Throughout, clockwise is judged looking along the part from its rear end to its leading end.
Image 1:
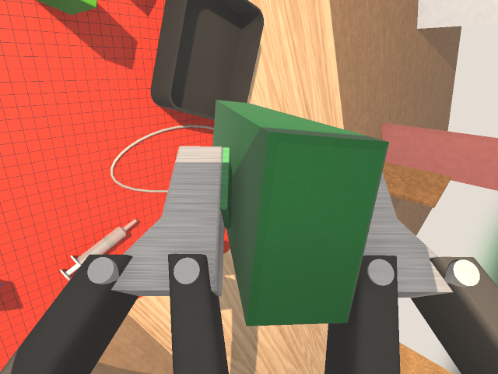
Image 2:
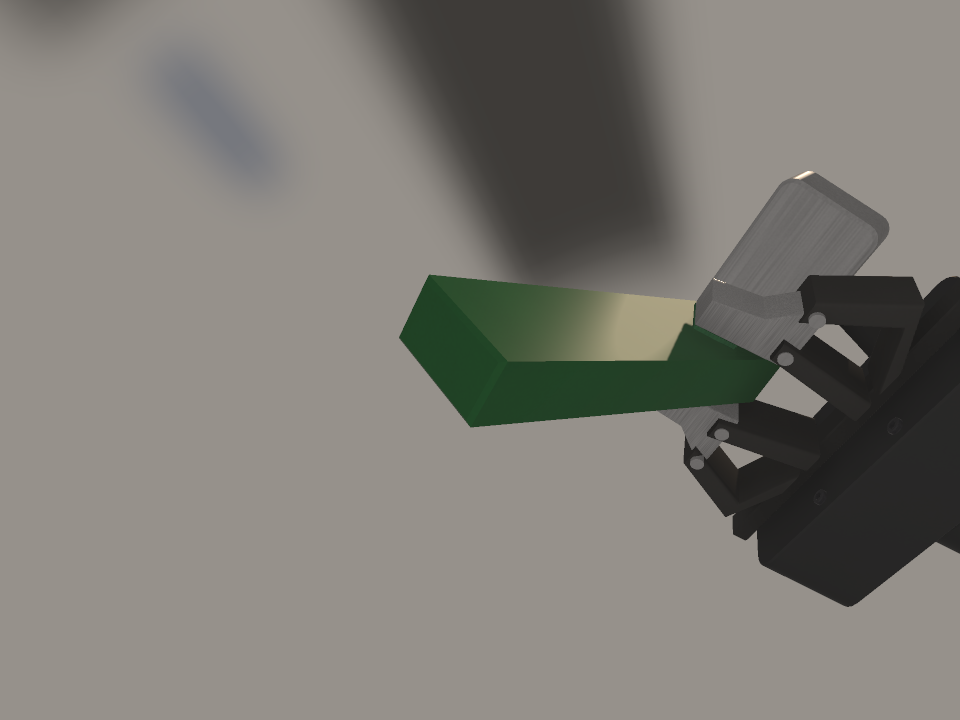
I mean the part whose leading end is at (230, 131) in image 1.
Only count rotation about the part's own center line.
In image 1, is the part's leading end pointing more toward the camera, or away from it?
Away
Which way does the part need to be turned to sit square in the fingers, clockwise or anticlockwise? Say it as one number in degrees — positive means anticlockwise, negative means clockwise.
+5
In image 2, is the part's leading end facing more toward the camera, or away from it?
Toward
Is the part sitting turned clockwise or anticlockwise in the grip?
Clockwise
